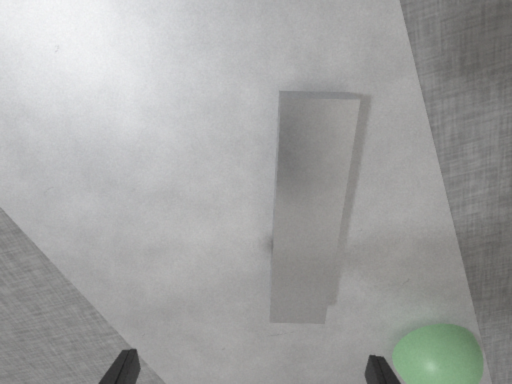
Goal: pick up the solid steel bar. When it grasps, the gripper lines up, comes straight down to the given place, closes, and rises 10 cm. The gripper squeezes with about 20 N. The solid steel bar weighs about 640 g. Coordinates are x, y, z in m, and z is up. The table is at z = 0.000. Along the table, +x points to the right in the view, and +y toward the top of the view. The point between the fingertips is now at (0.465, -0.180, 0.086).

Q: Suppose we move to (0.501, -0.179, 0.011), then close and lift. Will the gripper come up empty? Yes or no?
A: No
